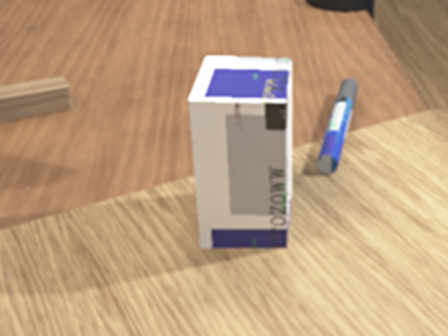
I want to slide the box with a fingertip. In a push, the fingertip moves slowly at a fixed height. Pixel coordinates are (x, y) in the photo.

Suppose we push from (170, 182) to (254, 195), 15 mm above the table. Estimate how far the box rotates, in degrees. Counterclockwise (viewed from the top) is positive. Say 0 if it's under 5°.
-16
